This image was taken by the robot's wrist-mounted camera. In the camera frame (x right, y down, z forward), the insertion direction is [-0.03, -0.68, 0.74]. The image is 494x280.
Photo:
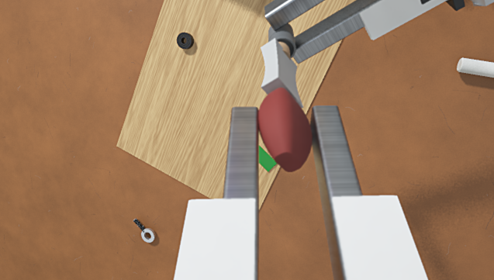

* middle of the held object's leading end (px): (278, 51)
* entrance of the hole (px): (282, 50)
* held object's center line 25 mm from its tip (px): (280, 73)
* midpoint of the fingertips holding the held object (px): (284, 119)
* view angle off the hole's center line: 30.1 degrees
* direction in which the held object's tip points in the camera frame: [-0.03, -0.68, 0.74]
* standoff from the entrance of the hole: 6 mm
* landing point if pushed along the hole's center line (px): (278, 46)

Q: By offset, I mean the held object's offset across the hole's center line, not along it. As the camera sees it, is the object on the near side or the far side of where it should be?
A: the near side

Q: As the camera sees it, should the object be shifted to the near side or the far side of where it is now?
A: the far side

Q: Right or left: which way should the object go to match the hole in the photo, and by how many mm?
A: Right, 2 mm

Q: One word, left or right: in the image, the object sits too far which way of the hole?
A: left

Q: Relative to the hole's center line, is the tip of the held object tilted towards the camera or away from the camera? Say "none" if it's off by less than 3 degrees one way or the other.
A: none
